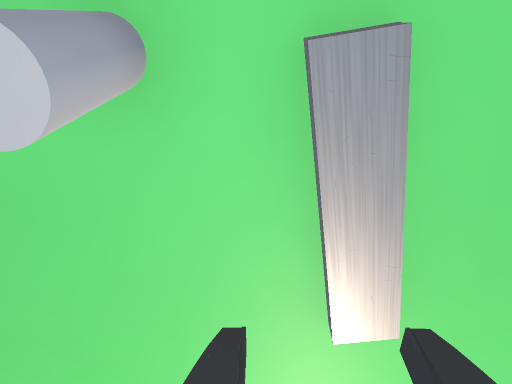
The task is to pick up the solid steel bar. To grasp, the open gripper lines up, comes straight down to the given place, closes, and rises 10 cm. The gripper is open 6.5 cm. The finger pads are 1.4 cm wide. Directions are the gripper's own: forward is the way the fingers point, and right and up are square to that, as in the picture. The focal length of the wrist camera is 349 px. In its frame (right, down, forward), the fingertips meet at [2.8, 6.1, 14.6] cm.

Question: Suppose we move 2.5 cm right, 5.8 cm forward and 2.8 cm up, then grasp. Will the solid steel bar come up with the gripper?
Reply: Yes

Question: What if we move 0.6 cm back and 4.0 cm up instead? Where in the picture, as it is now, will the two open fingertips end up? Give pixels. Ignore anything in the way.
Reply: [243, 272] and [428, 273]

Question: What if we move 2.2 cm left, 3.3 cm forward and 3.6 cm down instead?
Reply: [210, 333] and [328, 334]
